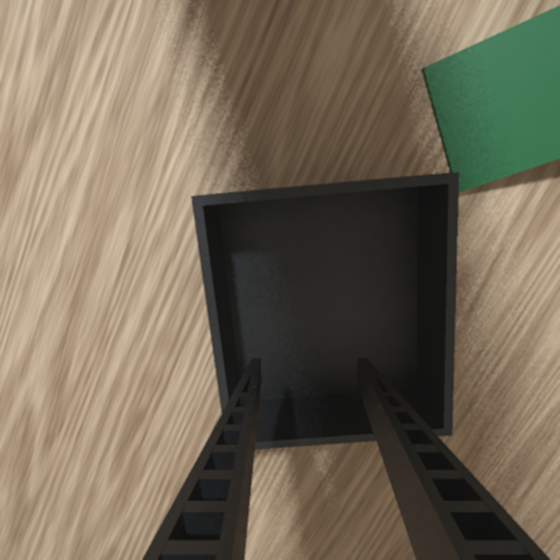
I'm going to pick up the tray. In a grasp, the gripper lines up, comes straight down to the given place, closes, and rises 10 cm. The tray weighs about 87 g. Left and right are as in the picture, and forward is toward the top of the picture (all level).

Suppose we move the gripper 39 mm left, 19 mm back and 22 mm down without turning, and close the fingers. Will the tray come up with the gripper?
Yes
